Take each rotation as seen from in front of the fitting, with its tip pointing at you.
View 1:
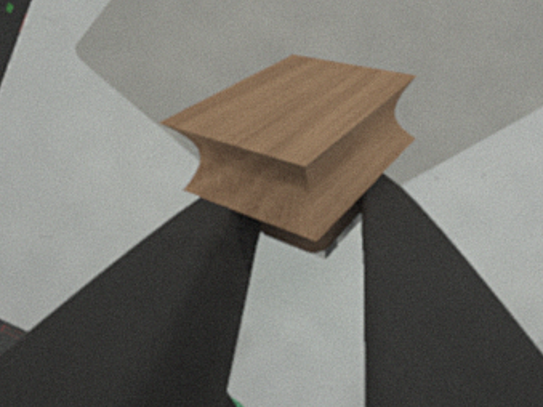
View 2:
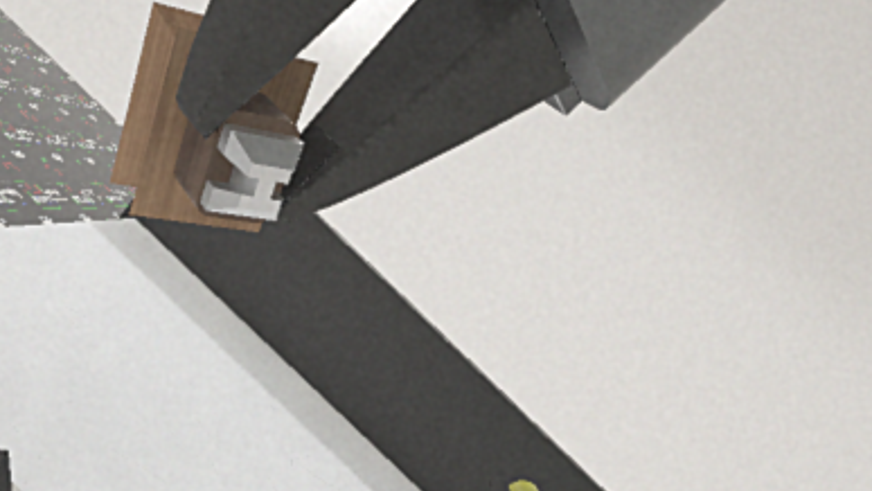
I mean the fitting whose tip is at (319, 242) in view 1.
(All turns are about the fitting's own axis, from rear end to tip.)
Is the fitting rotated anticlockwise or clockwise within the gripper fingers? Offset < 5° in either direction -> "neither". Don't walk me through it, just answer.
anticlockwise
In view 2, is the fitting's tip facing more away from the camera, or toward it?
toward
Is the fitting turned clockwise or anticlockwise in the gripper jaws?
anticlockwise
